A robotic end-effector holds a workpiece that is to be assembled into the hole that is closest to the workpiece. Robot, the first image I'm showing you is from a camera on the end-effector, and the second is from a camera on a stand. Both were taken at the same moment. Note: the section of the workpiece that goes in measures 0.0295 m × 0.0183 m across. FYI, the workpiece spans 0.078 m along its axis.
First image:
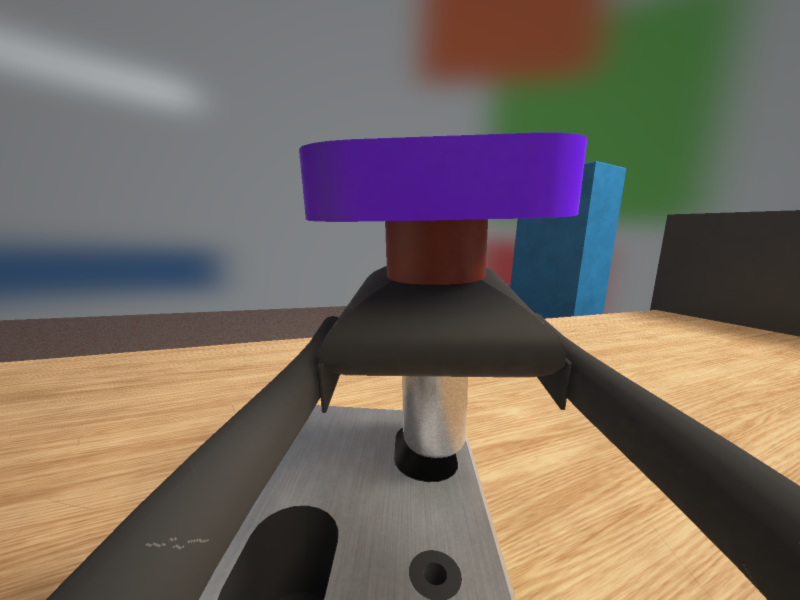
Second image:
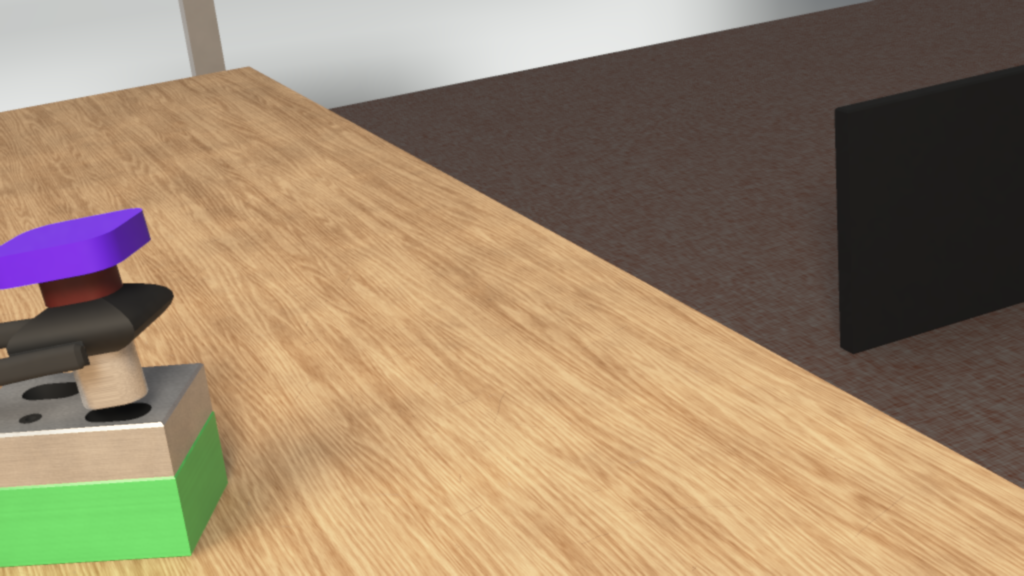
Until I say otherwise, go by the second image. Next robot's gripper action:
Swing the workpiece's rear end 4.4° right and 6.4° to the near side, pivoting on its tip. Roll it 2.3° counterclockwise, as seen from its rear end. Move the workpiece 0.27 cm to the far side. Then guide it straight in.
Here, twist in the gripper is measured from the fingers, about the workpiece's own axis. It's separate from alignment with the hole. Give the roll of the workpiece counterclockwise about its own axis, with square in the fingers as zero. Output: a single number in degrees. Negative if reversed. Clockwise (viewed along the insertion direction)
-2.9
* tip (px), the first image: (433, 425)
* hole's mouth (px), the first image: (425, 448)
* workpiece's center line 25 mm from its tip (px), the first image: (434, 351)
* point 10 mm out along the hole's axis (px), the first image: (427, 419)
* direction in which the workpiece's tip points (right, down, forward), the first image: [0.02, 0.96, 0.28]
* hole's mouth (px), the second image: (118, 412)
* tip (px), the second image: (116, 399)
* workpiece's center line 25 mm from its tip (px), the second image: (100, 347)
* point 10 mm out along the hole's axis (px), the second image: (113, 392)
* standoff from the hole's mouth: 0.72 cm
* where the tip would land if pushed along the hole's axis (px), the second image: (119, 414)
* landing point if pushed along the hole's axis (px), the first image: (432, 446)
